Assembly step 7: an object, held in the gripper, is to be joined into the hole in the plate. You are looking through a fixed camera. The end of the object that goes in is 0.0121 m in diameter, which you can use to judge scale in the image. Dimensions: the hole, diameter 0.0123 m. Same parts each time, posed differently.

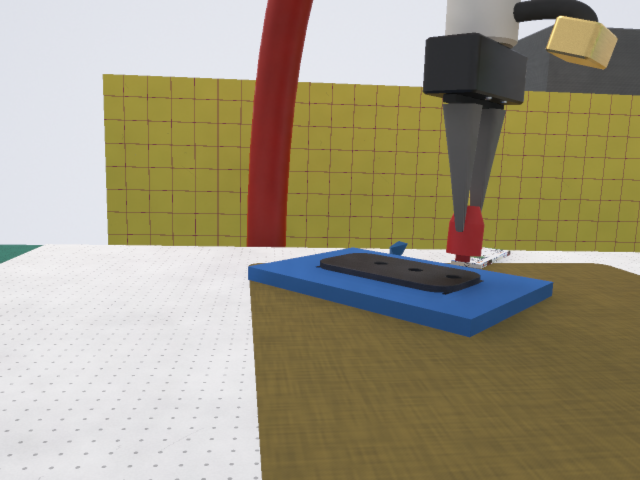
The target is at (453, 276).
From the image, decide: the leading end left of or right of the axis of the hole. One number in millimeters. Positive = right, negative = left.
6.0

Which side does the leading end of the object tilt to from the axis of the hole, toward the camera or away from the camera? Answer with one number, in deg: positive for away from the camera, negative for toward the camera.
-6
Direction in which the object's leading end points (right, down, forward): [-0.09, 0.99, 0.07]

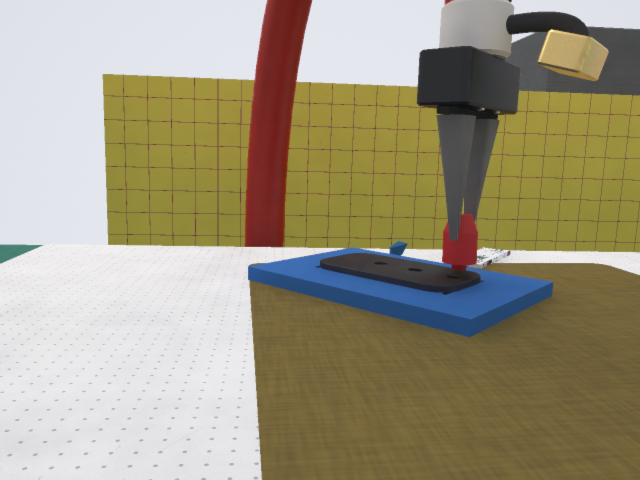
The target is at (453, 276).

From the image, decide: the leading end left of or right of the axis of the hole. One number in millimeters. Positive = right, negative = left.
3.7

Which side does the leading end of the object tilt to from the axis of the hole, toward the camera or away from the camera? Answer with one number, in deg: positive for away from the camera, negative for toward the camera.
-1
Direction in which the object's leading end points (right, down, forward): [-0.01, 0.99, 0.13]

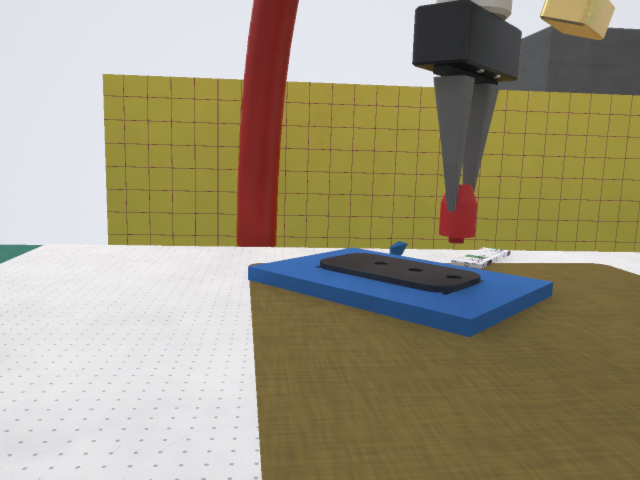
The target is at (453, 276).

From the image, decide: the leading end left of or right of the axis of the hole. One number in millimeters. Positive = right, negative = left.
0.0

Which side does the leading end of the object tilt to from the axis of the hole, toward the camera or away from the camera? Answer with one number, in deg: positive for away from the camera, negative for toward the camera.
0
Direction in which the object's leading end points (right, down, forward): [-0.03, 0.99, 0.16]
